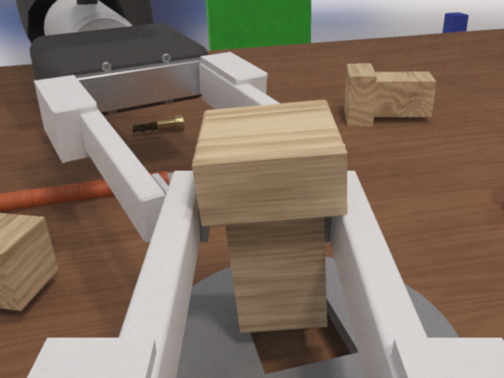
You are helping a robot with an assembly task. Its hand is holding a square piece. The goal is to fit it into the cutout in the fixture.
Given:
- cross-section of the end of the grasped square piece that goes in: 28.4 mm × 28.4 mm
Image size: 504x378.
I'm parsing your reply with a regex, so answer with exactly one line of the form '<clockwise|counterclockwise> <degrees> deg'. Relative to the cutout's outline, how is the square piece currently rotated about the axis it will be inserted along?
clockwise 14.6 deg
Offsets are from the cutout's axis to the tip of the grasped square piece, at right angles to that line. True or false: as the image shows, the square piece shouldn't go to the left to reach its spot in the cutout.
True
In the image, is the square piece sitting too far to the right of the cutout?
No
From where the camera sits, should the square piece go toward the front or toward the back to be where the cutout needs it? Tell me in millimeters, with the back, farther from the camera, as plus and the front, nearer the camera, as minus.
-4.4 mm
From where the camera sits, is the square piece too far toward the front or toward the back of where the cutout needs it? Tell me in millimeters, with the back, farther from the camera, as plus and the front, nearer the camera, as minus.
+4.4 mm
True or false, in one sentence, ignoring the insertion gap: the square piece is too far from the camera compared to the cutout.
True, it is too far from the camera.
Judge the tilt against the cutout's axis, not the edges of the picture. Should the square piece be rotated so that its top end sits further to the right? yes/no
yes
